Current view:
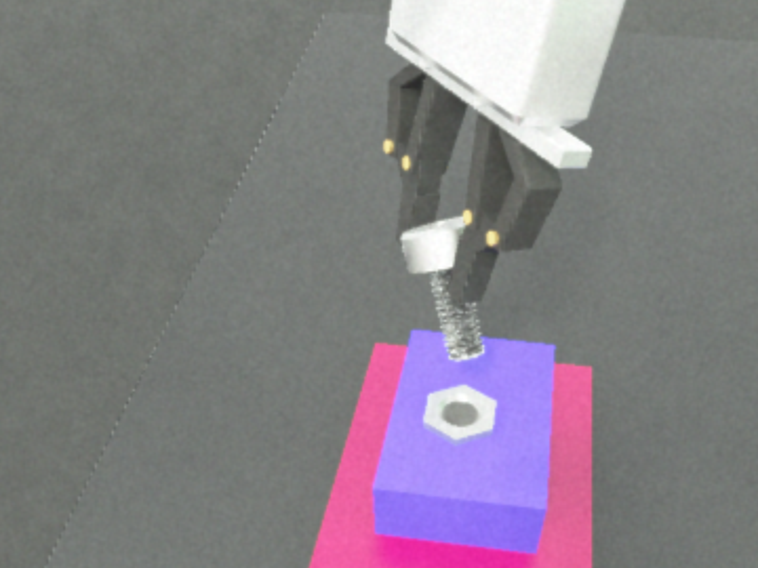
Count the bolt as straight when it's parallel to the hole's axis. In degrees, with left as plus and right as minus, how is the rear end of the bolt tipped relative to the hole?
+16°
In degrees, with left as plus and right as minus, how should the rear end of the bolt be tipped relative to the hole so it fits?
-16°
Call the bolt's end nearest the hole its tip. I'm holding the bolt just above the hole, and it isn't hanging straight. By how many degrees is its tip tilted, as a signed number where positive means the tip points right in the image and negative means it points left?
16°
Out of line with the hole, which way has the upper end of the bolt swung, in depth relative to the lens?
Away from the lens
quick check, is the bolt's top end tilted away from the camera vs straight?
yes
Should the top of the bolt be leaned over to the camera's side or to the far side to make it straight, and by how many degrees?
To the camera's side, 25 degrees.
